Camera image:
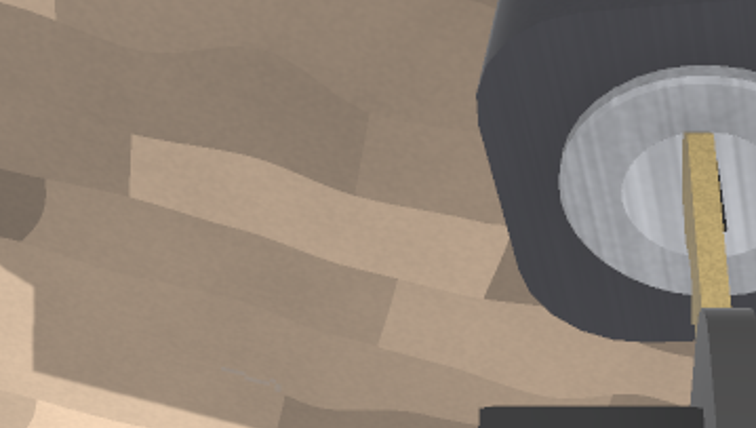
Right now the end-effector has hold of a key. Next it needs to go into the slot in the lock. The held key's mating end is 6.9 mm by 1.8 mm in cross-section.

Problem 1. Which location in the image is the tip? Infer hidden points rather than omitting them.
(695, 142)

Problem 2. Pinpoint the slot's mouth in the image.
(706, 196)

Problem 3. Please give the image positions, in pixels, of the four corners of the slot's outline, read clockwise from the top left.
(684, 160), (717, 158), (727, 231), (696, 232)

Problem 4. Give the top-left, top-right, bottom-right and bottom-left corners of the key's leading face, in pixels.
(683, 131), (708, 131), (707, 152), (681, 152)

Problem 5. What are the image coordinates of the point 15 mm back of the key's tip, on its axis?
(708, 293)

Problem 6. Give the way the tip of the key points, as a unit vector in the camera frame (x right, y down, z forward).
[0.00, -0.70, 0.71]

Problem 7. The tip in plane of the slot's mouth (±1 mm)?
yes

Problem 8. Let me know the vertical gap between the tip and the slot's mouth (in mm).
0.3

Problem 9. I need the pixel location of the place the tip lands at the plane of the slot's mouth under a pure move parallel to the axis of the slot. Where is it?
(695, 139)

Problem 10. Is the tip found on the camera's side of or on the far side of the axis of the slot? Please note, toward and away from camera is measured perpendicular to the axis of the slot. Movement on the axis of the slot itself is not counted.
camera's side

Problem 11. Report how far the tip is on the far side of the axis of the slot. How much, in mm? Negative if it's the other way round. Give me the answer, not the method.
-5.6

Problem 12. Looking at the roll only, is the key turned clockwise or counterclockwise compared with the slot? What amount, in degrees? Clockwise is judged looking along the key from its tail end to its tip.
10.1 deg clockwise

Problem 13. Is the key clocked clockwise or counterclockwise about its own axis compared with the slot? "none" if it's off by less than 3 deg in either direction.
clockwise

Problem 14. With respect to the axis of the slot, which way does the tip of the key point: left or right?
left

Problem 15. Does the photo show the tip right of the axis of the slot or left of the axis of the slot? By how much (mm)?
1.1 mm left

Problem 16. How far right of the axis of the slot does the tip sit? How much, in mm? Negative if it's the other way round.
-1.1
